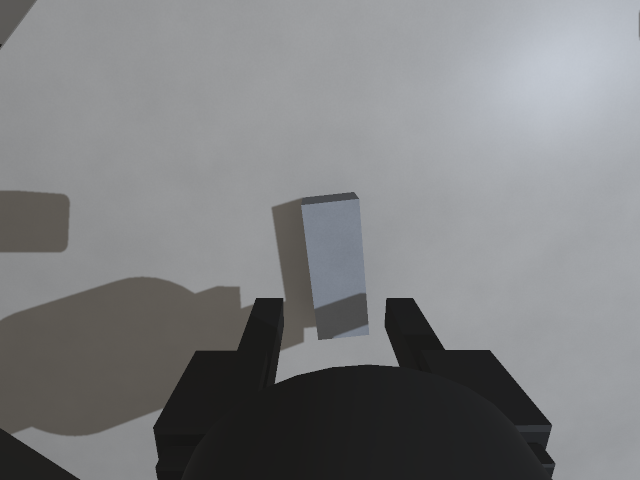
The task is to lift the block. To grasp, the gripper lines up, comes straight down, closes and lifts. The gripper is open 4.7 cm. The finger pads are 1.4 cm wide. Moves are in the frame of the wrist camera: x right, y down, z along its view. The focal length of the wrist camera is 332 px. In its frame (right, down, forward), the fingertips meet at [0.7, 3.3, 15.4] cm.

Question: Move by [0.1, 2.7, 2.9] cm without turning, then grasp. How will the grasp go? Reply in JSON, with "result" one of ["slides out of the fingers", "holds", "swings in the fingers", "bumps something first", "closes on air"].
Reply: {"result": "closes on air"}
